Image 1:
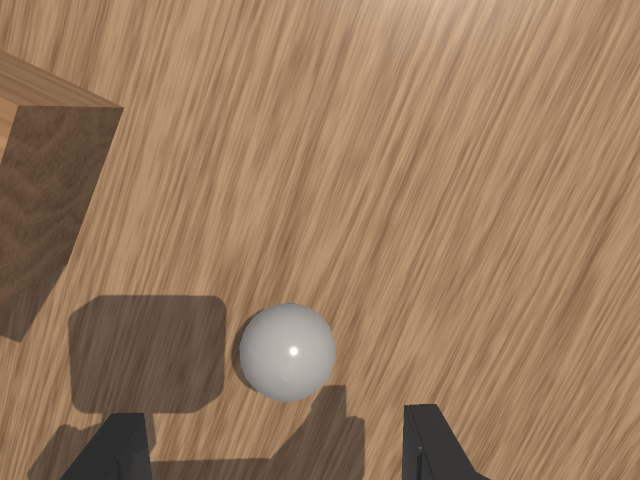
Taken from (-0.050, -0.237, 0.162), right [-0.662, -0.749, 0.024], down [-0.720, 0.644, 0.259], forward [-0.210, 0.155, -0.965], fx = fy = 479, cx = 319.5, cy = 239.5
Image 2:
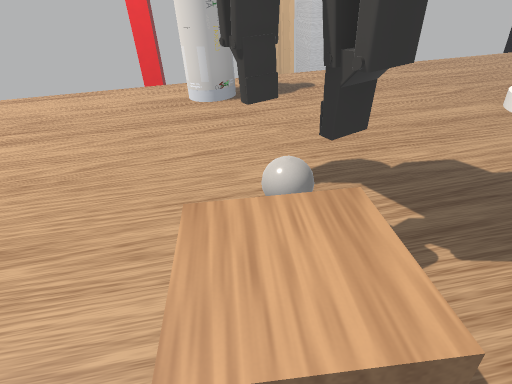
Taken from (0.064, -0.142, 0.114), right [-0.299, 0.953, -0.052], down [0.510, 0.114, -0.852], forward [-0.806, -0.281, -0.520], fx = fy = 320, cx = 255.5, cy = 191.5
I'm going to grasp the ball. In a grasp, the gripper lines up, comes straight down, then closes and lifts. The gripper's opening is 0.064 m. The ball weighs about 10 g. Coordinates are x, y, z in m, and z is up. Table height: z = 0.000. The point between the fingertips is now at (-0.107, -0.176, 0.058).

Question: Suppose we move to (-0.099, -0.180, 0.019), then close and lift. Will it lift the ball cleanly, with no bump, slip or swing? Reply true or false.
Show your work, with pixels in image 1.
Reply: Open fingertips: (177, 346) and (372, 341)
Their height above the table: 0.019 m
Way in: clear.
The fingers overlap it by 0.013 m from their tips.
Width at the pads: 0.030 m
Once gripped, the pads press on it about 10° from head-on.
Weight: about 10 g
Center of mass: (287, 351), 0.004 m horizontally from the middle of where it's gripped
The pads can hold that.
Answer: true
